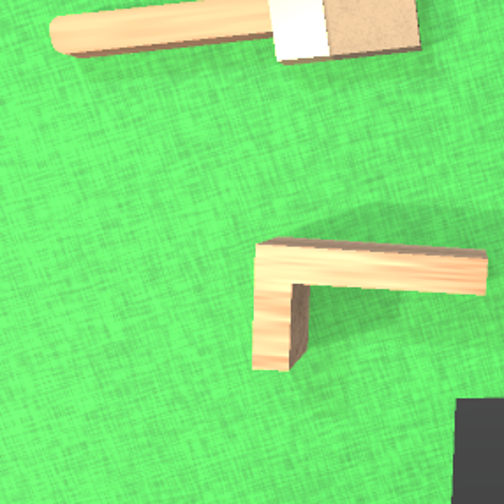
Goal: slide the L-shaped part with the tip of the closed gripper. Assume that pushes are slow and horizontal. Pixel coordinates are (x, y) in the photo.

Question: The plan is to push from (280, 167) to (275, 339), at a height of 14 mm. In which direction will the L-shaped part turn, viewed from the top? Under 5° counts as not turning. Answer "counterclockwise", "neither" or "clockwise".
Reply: counterclockwise
